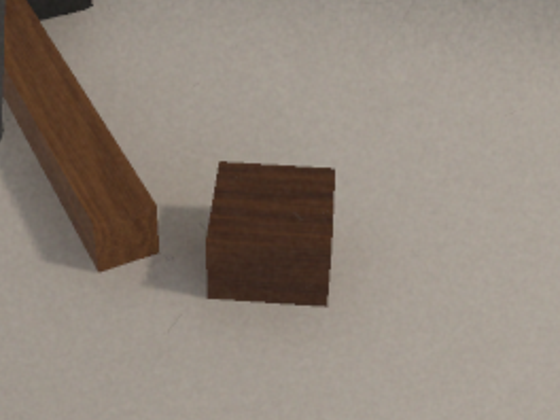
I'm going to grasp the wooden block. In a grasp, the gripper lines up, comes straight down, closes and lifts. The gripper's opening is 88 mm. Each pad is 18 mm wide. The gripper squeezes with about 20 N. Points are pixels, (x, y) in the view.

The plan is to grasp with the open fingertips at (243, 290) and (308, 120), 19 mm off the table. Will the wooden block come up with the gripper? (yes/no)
yes
